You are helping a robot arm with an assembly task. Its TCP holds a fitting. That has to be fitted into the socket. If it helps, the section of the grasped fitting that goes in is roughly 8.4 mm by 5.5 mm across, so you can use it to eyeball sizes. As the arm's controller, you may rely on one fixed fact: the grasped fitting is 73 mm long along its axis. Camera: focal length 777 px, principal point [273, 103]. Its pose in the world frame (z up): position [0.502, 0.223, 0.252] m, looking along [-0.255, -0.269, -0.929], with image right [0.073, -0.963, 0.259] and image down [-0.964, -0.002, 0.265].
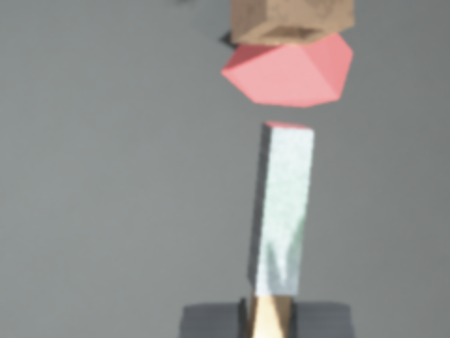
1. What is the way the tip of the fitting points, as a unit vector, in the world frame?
[0.98, -0.08, -0.19]
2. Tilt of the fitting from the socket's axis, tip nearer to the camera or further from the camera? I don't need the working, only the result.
Nearer
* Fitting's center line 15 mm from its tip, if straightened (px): [291, 241]
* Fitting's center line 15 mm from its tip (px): [276, 238]
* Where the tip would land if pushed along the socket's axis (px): [285, 37]
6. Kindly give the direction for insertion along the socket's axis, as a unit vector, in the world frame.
[0.93, 0.00, -0.37]
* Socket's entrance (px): [289, 34]
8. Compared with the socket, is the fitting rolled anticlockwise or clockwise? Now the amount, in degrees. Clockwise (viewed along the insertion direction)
9.7° anticlockwise
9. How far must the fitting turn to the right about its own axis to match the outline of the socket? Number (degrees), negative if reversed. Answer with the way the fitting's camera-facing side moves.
9.7
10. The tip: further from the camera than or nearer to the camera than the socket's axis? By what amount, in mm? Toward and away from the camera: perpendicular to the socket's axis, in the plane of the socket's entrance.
2 mm further
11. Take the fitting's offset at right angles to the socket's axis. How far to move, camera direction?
2 mm toward the camera.
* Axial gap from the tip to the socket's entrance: 12 mm
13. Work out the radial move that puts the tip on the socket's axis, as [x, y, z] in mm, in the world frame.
[0.8, -0.1, 1.9]
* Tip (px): [287, 126]
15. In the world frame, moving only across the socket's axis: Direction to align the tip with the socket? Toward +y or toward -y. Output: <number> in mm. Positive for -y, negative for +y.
0
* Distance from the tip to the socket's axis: 2 mm
